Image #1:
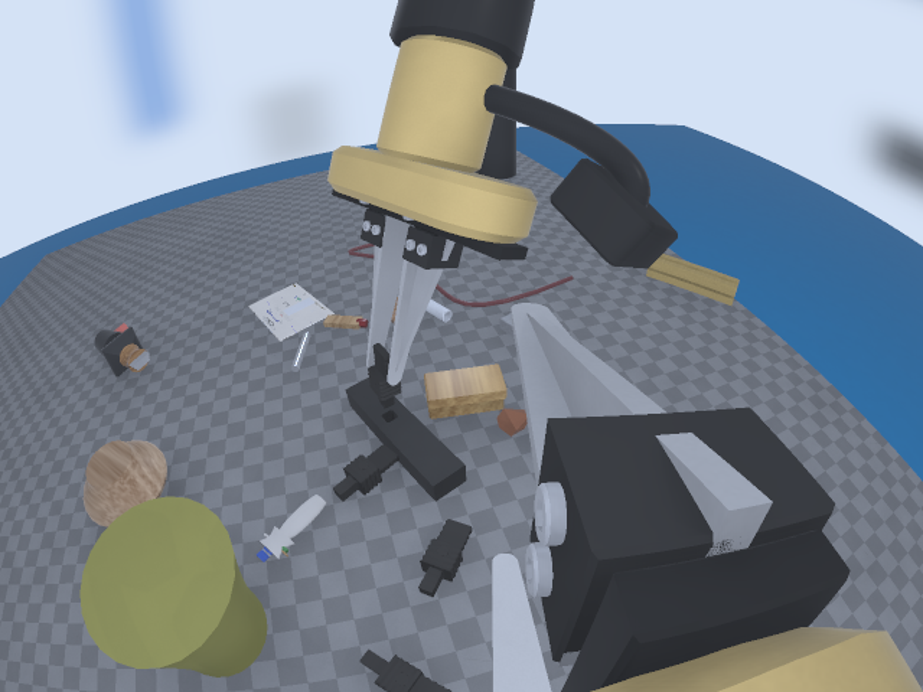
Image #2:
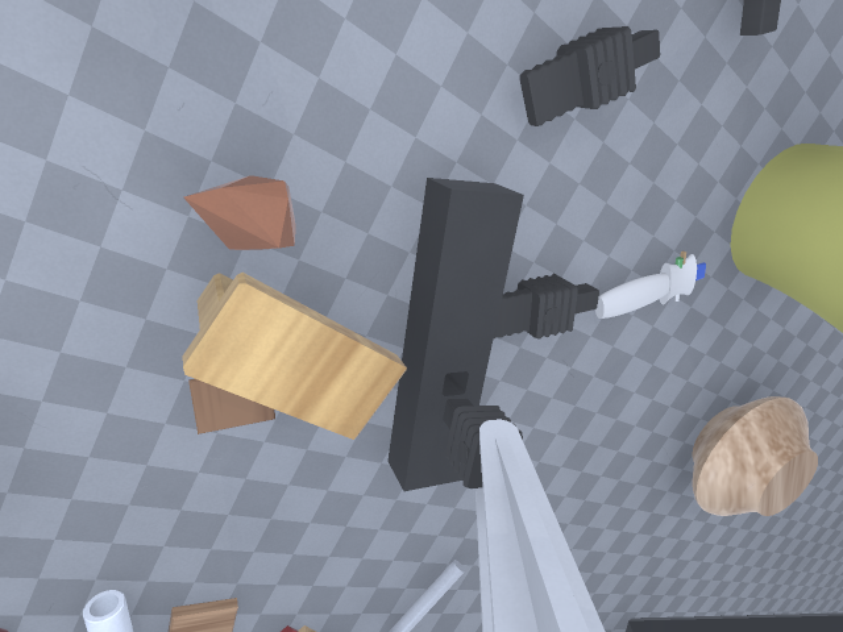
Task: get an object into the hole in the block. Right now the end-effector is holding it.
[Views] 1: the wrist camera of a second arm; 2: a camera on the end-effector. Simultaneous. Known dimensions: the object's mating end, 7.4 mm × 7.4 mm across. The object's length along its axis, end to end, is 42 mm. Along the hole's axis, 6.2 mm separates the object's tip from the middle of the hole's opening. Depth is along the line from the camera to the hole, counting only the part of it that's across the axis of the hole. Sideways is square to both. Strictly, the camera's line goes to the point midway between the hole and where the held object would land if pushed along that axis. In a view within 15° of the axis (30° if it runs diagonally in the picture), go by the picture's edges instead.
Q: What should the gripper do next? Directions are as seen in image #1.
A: Swing the object's tail end 4.5° left, pivoting on its tip. Turn it 2.8° counterclockwise, as seen from its tail end. Shift the object 5 mm to the near side. Then guide it straight in.

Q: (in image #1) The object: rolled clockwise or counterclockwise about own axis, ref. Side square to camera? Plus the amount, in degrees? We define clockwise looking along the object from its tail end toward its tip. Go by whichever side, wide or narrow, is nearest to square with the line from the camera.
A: Unclear from this view: somewhere between 1.0° clockwise and 38.0° counterclockwise. A closer look or another angle would help.

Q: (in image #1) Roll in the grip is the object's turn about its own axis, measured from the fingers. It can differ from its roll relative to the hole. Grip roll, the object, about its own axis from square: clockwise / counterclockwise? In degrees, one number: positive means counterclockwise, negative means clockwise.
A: -10.3
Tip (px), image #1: (387, 403)
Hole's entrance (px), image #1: (389, 416)
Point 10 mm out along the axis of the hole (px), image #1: (387, 404)
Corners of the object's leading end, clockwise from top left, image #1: (378, 401), (389, 397), (395, 404), (384, 409)
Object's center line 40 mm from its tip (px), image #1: (381, 352)
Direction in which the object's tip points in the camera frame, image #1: [-0.03, 0.78, 0.62]
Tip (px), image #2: (455, 409)
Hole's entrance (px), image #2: (455, 383)
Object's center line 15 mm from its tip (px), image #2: (476, 437)
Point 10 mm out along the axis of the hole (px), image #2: (470, 401)
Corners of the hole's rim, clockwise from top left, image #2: (445, 373), (469, 371), (465, 394), (441, 396)
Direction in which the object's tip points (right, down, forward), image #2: [-0.35, -0.38, 0.86]
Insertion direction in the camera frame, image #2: [-0.40, -0.42, 0.81]
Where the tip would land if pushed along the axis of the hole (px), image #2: (446, 398)
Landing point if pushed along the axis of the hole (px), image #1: (388, 410)

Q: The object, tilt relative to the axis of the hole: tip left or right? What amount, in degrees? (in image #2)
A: Right, 1.1°
